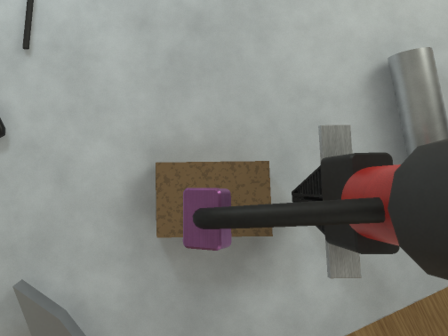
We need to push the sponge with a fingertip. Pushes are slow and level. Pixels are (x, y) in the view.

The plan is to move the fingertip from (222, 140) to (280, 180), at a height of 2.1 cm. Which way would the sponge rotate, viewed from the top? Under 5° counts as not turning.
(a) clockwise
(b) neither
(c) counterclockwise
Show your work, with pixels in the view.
In the view, it goes mostly right.
The center of mass is at (211, 198).
The push's line passes above the center of mass.
Pushing right, above the center of mass, turns it clockwise.
Answer: a
